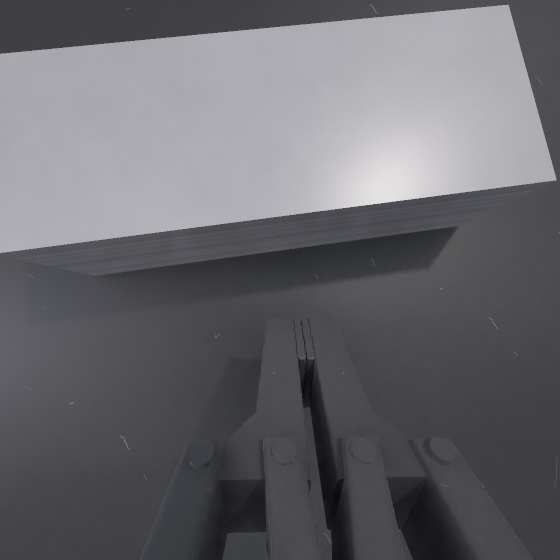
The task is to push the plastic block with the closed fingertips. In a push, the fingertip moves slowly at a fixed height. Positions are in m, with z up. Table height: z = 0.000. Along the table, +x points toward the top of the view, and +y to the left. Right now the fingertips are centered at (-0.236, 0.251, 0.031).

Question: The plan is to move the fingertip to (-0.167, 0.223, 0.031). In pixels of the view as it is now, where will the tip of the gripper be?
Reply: (371, 157)

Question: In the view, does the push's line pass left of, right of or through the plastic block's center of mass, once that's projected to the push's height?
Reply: Right of it

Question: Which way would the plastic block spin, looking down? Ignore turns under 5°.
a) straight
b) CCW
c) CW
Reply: b

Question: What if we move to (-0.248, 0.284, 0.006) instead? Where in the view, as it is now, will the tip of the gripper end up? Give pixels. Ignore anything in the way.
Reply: (216, 365)

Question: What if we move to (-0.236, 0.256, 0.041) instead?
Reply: (288, 345)
